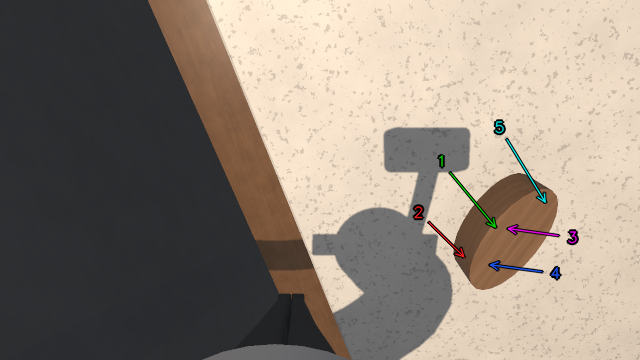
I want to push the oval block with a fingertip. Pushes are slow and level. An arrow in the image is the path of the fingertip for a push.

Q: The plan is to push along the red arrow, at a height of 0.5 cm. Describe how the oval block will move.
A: It slides, and turns counterclockwise by about 30° (seen from above).
